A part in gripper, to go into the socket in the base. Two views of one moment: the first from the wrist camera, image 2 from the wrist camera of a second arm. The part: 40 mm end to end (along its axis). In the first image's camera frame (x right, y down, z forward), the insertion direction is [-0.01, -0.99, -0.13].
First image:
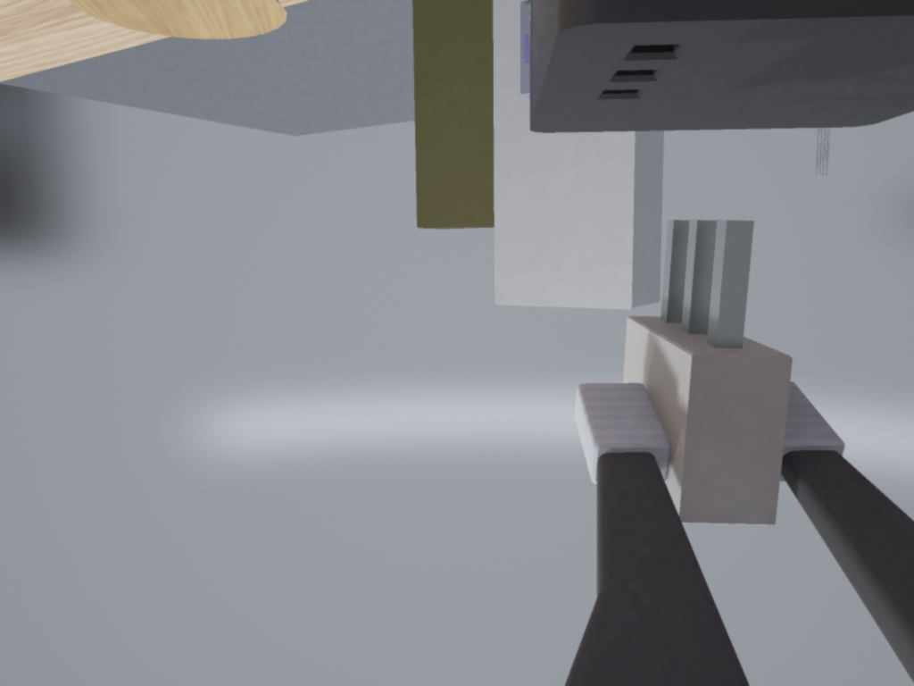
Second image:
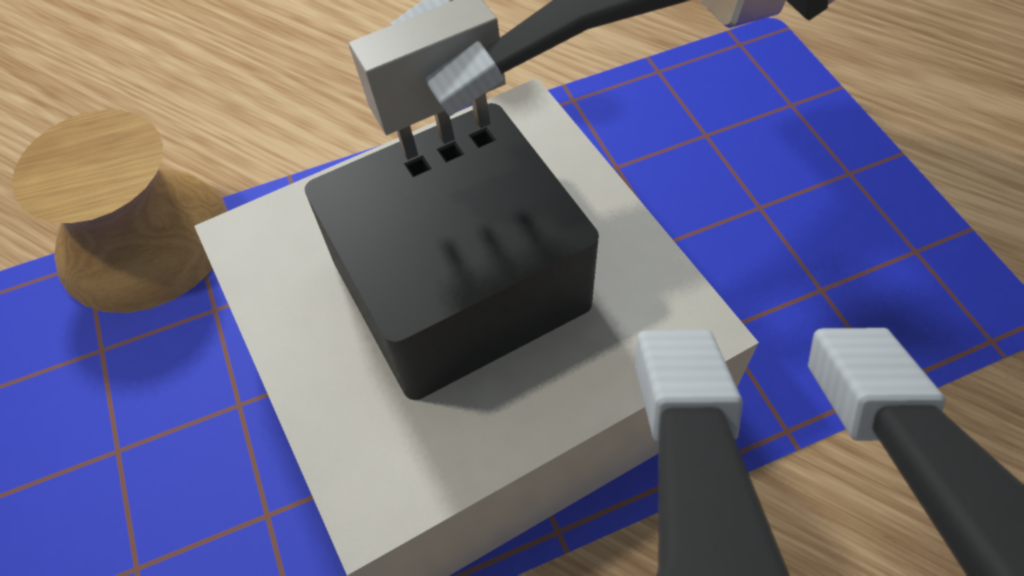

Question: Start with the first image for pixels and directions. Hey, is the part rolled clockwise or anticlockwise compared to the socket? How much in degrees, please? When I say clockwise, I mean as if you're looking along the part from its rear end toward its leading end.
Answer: 3° clockwise

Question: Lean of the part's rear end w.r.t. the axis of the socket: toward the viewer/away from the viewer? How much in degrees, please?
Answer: 2° away

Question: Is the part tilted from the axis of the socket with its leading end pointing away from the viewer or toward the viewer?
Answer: toward

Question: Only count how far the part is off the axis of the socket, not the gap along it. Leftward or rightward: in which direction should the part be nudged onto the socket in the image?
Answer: Leftward

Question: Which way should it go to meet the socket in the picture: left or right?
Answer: Left

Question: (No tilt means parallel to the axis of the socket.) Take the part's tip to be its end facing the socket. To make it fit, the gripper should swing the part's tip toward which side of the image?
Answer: Left

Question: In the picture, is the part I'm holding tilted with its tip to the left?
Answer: No

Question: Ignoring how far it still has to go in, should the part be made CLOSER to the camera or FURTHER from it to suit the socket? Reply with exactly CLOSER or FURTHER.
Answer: CLOSER

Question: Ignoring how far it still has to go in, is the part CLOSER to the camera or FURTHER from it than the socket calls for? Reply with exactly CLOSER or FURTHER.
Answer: FURTHER
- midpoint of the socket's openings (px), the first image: (637,76)
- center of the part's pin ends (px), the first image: (705,220)
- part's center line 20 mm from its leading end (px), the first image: (694,351)
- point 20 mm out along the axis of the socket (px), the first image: (634,220)
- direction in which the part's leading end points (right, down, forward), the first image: [0.02, -0.99, -0.17]
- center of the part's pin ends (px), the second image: (447,138)
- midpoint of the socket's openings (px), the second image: (450,151)
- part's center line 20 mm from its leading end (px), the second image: (435,88)
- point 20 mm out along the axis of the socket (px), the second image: (443,108)
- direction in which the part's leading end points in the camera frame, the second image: [0.09, 0.54, 0.84]
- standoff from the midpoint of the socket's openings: 19.9 mm
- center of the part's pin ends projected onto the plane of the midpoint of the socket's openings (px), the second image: (453,180)
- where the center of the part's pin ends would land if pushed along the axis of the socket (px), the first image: (709,82)

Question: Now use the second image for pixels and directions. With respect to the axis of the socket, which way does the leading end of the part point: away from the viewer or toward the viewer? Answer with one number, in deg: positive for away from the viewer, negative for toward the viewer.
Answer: -1

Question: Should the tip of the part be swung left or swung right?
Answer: It should be swung left.

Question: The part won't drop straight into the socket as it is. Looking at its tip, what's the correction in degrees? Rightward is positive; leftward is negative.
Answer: -3°
